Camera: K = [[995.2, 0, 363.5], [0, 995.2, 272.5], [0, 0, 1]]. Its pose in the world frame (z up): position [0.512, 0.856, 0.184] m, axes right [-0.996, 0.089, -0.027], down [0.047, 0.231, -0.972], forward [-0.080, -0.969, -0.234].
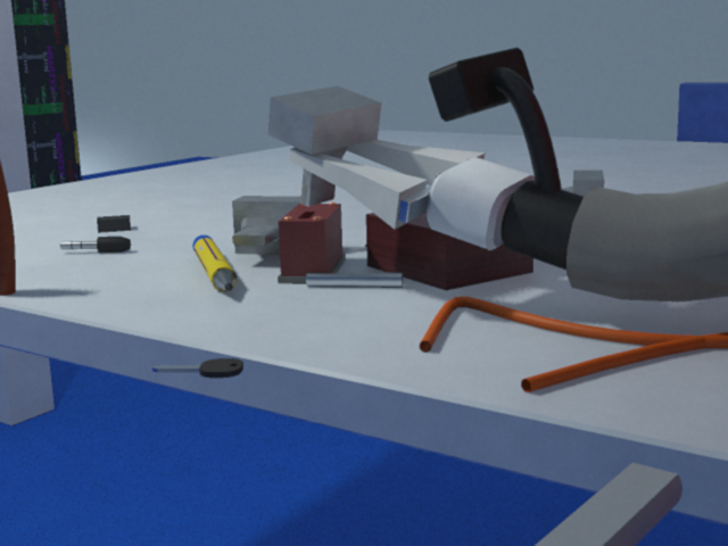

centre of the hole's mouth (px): (306, 215)
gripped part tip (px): (317, 201)
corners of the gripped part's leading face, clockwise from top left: (299, 203), (327, 195), (335, 199), (307, 206)
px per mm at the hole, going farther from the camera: 0.3
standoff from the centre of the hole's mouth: 0.0119 m
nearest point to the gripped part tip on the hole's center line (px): (306, 197)
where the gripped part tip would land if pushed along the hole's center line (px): (318, 218)

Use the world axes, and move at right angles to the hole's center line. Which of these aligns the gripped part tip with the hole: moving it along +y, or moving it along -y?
-y

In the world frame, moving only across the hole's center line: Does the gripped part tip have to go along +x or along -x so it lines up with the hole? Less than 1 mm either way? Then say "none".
+x

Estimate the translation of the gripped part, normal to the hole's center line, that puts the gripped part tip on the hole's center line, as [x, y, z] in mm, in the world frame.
[7.1, -16.1, 0.0]

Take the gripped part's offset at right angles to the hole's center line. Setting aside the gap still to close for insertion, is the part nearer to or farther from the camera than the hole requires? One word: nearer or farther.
nearer

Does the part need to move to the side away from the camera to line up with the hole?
Yes

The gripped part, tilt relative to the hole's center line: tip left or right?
left

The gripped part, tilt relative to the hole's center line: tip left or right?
left

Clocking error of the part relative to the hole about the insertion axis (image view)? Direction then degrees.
CW 37.0 deg

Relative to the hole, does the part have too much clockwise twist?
Yes.

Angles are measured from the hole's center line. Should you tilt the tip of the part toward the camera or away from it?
toward

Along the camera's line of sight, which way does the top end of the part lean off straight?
Toward the camera

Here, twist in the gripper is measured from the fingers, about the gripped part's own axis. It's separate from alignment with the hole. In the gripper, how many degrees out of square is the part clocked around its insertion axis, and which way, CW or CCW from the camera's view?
10.5° CW
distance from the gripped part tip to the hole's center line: 0.0176 m
